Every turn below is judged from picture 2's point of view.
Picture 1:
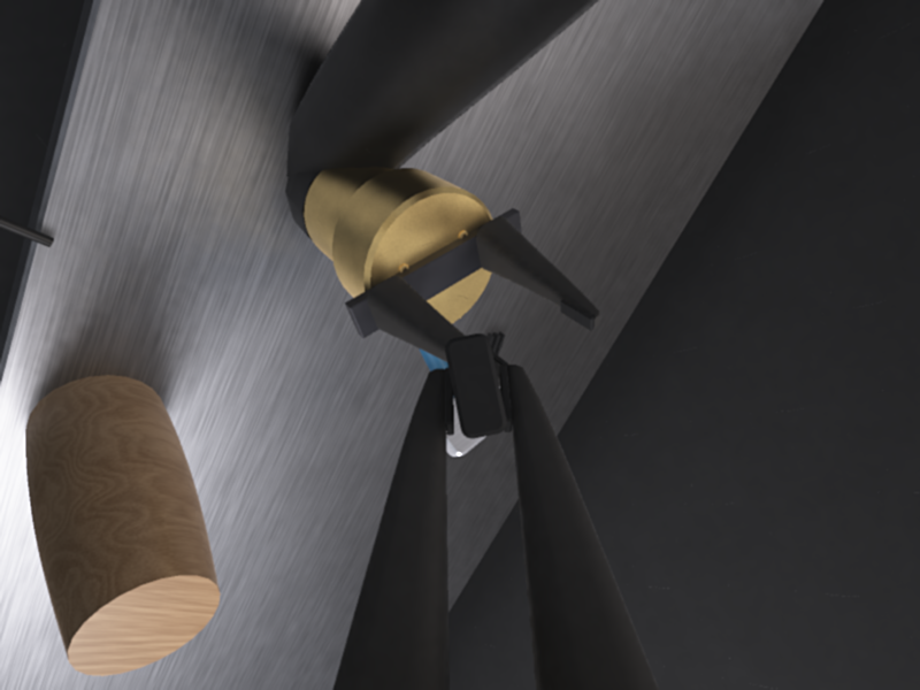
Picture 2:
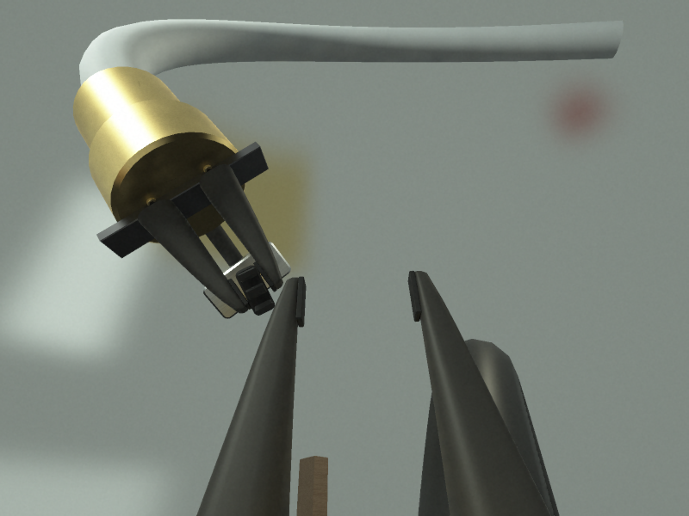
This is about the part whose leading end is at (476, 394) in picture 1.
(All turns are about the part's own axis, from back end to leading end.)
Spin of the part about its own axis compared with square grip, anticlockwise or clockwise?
clockwise

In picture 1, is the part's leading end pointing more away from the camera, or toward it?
away
